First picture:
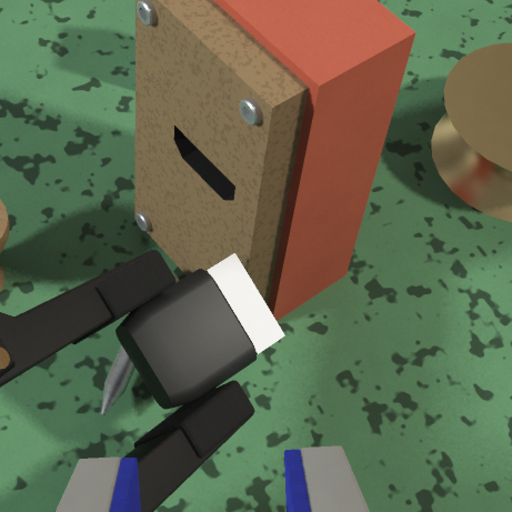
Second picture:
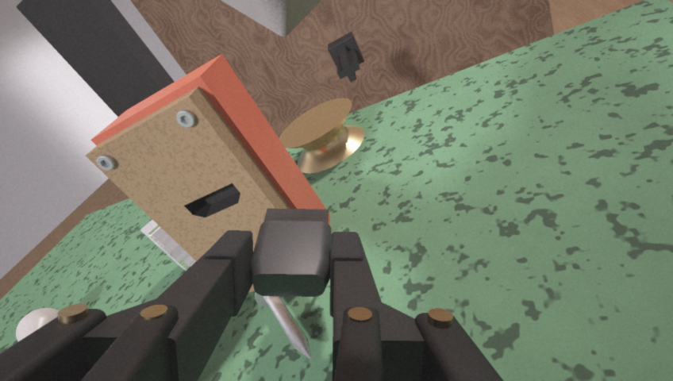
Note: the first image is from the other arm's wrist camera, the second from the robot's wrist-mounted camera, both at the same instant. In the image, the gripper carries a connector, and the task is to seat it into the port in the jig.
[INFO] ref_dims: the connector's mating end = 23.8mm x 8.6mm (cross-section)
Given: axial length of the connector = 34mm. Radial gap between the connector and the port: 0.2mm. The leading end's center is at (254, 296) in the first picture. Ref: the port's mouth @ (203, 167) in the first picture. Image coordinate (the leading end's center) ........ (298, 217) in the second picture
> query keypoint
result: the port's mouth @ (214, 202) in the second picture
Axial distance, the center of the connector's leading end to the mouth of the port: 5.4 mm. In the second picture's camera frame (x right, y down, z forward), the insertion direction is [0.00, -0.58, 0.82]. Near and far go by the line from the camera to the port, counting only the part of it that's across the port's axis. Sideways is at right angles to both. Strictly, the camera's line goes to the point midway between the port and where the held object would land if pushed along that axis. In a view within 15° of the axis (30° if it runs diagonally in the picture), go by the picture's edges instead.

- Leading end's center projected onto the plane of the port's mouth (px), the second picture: (299, 208)
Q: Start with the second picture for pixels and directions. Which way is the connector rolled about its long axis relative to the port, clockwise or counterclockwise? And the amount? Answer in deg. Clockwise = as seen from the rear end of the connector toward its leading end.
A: Clockwise, 28 degrees
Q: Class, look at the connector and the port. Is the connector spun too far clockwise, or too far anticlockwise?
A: clockwise
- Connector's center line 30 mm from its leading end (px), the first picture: (157, 359)
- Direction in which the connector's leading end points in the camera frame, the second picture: [0.00, -0.58, 0.82]
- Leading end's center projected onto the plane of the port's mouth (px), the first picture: (270, 286)
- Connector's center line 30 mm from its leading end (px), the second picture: (290, 275)
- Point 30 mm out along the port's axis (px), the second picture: (189, 256)
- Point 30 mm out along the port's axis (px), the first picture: (103, 223)
